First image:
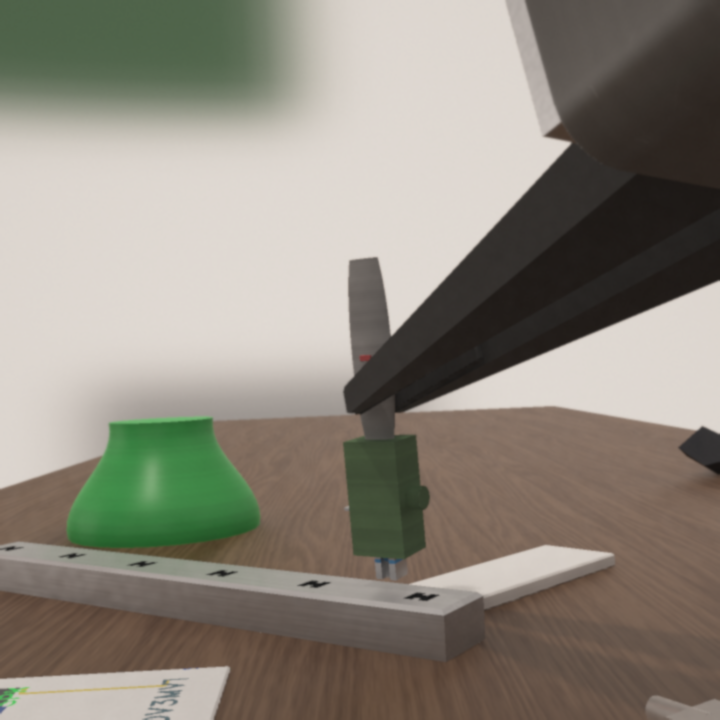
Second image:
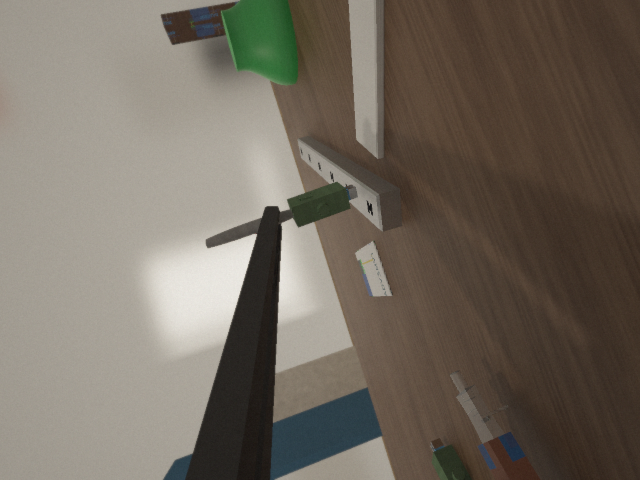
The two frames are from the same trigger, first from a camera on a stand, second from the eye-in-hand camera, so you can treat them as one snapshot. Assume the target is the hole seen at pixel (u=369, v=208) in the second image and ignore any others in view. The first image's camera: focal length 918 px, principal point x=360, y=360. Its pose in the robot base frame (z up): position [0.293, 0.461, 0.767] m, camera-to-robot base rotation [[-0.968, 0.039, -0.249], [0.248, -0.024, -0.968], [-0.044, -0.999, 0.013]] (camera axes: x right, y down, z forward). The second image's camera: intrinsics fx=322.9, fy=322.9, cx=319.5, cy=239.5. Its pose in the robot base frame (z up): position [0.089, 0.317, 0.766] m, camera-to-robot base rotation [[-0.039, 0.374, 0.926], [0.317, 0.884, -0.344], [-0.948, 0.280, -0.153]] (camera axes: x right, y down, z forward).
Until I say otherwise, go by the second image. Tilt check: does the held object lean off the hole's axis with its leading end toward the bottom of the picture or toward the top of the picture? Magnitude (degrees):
4° up
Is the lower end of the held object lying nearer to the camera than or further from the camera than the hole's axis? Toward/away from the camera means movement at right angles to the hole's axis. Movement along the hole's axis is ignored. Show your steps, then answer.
The second image: leading end at x=355, y=190, hole at x=369, y=208
The first image: leading end at x=392, y=576, hole at x=421, y=596
Let g be the gap along the axis, d the offset away from the second image's camera, and s the offset downward in the second image
s ≈ -10.4 mm
In the second image it looks 4.8 mm out along the axis: 0.95 g + 0.32 d + 0.01 s = 4.8
In the first image it looks -7.0 mm across the axis (right is positive): -0.99 d - 0.13 s = -7.0
Solving: g = 2.3 mm, d = 8.4 mm
So: Further
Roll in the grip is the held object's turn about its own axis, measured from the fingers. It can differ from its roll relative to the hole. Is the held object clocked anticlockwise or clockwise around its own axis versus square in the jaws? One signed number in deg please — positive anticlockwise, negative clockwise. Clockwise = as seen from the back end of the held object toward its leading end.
26
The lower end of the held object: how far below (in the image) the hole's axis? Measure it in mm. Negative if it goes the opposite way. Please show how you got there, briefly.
Leading end at x=355, y=190, hole at x=369, y=208
Gap along the axis ≈ 2.3 mm
Pushed straight in, it lands at x=359, y=189
Its miss has a component of 20.9 px toward the top of the picture
Scale that way ≈ 2.0 px/mm
Offset = 20.9 / 2.0 = 10.4 mm
So: -10.4
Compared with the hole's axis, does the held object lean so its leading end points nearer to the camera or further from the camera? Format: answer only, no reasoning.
Nearer
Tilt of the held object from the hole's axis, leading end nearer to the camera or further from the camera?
Nearer
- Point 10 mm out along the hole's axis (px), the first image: x=419, y=553
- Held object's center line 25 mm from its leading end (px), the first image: x=383, y=475
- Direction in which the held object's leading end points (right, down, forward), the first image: [0.09, 0.99, 0.05]
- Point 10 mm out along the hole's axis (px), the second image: x=350, y=213
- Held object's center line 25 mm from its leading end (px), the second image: x=309, y=207
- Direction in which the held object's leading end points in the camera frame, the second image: [0.93, -0.35, 0.11]
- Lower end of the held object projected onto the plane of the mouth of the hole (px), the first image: x=392, y=585
